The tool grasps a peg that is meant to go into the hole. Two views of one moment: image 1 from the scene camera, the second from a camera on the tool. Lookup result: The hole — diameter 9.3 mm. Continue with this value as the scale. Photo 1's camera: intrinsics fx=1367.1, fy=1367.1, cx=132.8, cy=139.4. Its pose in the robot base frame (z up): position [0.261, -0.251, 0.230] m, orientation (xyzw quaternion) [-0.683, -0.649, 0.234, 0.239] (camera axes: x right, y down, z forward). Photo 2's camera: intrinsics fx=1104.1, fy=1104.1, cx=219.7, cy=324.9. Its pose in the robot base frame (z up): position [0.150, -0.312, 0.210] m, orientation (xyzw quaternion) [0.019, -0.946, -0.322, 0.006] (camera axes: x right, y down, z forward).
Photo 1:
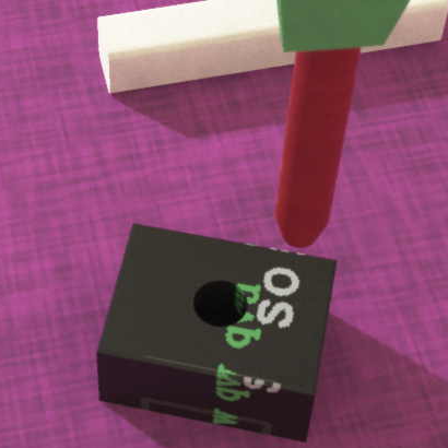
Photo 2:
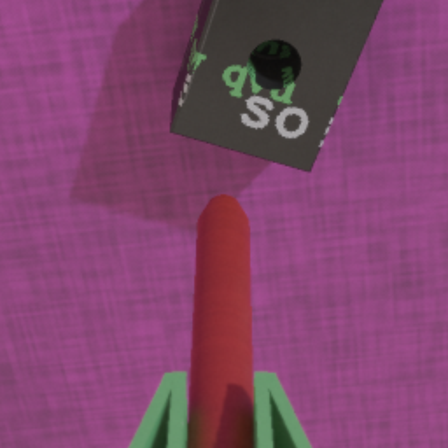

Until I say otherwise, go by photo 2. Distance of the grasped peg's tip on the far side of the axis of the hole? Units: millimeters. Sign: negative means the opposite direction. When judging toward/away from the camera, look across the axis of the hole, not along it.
9

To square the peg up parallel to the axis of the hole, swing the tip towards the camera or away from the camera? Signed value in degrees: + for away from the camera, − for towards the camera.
0

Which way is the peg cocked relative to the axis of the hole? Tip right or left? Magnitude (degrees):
Right, 1°
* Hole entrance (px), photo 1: (220, 303)
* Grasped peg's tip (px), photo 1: (299, 233)
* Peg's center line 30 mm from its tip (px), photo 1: (319, 101)
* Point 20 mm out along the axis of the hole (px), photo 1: (225, 235)
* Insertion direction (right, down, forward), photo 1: [0.01, 0.63, 0.78]
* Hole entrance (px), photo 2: (274, 65)
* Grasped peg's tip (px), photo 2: (223, 209)
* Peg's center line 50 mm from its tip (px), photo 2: (220, 434)
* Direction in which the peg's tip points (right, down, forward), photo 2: [0.01, -0.61, 0.79]
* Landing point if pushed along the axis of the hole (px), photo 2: (223, 114)
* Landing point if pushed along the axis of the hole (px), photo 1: (282, 344)

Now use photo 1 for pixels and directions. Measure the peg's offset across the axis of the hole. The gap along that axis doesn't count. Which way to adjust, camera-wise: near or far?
Far.

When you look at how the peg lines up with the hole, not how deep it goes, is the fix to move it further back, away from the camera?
Yes
